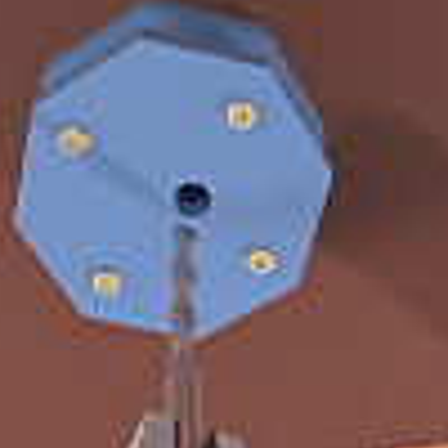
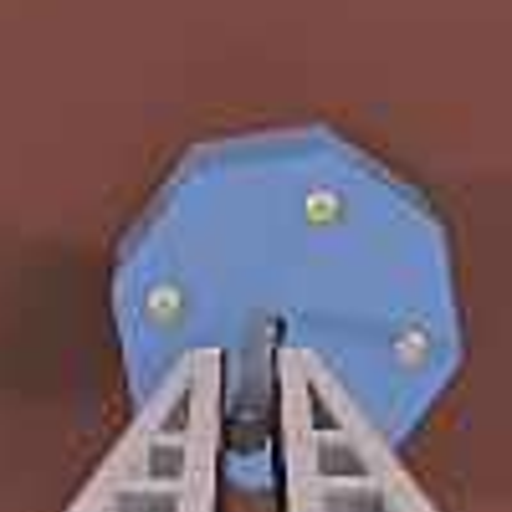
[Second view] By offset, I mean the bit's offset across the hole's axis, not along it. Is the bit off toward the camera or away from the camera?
toward the camera

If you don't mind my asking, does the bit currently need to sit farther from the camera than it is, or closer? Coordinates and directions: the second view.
farther

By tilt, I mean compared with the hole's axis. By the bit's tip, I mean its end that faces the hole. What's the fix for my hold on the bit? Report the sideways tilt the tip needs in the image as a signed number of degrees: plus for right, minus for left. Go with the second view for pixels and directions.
-3°

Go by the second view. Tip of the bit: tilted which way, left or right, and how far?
3° to the right

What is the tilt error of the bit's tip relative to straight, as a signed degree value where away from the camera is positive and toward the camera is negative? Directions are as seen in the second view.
+8°
